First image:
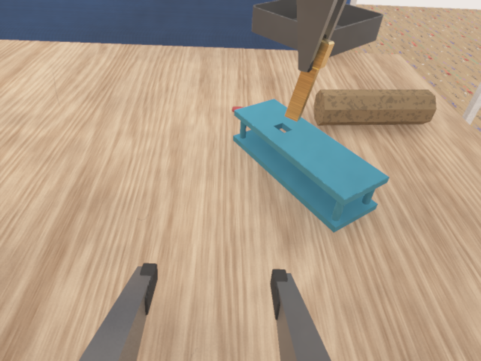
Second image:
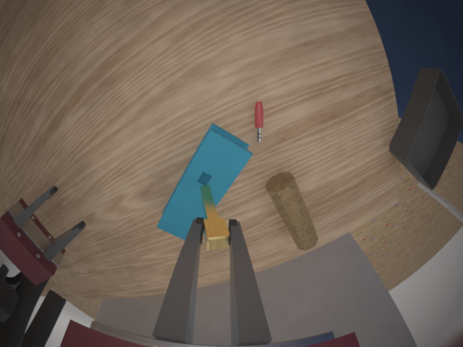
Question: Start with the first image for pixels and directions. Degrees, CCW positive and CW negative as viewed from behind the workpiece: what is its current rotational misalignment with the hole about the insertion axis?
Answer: 27.5°
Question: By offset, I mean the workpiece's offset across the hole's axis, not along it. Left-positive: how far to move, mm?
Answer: 5.5 mm
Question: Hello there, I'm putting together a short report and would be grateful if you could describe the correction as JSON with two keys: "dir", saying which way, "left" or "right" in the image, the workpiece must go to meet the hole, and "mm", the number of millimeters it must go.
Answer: {"dir": "left", "mm": 5.5}
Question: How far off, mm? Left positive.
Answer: -5.5 mm
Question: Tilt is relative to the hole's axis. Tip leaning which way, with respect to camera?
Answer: Toward the camera.
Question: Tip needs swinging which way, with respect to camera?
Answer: Away from the camera.
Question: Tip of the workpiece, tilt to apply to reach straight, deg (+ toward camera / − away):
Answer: -10.0°
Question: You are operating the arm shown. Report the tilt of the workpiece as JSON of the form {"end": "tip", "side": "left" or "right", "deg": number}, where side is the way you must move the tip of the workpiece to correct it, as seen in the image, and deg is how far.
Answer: {"end": "tip", "side": "right", "deg": 11.2}
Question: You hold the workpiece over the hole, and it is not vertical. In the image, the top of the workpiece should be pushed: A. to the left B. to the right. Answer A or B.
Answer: A
